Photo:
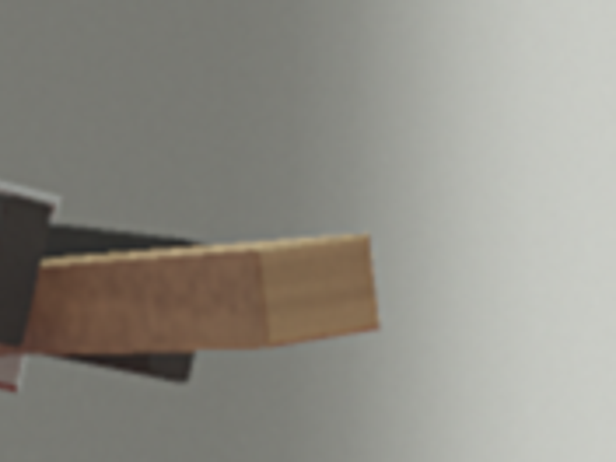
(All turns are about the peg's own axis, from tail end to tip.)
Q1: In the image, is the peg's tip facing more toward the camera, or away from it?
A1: toward

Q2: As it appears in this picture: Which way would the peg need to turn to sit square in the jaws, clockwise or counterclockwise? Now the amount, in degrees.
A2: 18° clockwise

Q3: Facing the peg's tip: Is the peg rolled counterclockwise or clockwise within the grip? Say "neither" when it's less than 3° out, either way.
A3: counterclockwise

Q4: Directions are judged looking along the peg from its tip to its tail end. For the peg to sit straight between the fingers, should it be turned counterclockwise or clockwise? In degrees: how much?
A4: 18° clockwise
